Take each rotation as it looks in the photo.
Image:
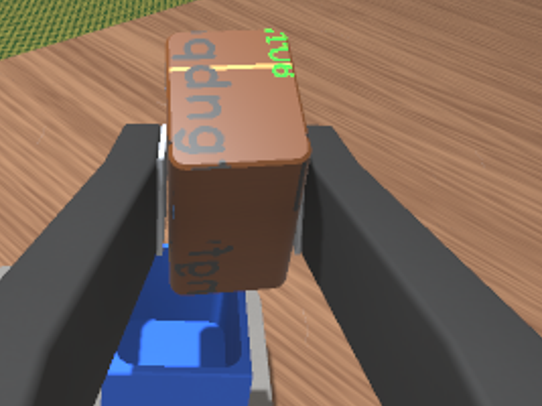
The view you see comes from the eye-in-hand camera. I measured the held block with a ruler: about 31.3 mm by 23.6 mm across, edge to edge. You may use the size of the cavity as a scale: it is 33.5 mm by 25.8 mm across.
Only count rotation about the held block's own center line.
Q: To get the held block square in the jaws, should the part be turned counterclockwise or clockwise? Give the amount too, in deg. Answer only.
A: clockwise, 4°
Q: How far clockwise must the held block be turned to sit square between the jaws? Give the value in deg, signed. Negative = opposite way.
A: 4
